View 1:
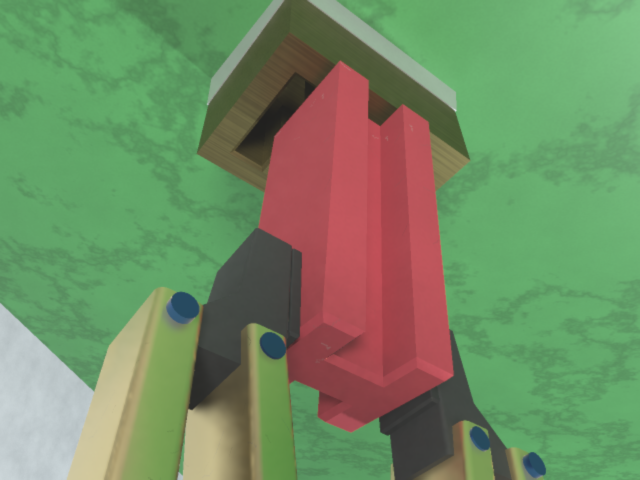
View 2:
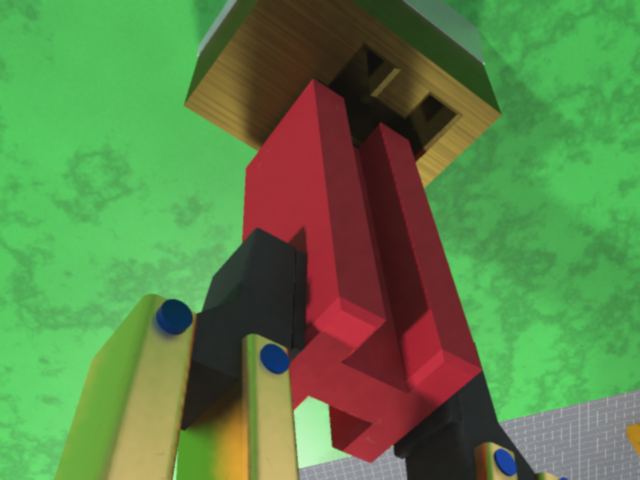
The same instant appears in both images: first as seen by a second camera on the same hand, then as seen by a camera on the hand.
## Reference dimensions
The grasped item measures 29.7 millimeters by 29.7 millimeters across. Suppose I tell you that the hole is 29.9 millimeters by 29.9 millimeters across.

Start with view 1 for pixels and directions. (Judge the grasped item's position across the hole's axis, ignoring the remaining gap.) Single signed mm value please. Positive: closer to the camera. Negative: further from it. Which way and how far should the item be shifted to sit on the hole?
-6
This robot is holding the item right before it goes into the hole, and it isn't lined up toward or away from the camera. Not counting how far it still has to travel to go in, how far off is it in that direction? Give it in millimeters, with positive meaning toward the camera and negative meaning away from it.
+6 mm
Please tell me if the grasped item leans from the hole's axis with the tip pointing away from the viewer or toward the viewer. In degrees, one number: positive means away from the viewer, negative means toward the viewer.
-3.6
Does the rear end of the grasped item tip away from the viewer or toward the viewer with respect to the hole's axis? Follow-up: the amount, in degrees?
Away, 3.6°
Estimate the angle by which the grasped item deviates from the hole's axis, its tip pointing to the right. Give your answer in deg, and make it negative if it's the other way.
3.9
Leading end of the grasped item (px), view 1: (350, 126)
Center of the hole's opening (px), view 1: (307, 144)
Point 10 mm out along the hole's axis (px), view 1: (307, 165)
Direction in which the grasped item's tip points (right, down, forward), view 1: [0.07, -0.72, 0.69]
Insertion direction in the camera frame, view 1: [0.00, -0.68, 0.73]
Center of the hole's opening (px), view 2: (372, 126)
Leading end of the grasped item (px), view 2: (326, 152)
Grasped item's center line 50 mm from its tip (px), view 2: (342, 278)
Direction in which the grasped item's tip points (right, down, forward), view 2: [-0.06, -0.60, 0.80]
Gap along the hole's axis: 2 mm
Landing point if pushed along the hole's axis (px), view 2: (326, 148)
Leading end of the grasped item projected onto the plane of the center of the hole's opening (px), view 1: (349, 123)
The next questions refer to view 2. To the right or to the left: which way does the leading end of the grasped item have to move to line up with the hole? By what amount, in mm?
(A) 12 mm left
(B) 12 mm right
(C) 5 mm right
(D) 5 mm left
B
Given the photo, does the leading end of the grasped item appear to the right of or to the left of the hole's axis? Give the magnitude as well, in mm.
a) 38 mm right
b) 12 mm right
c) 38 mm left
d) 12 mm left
d
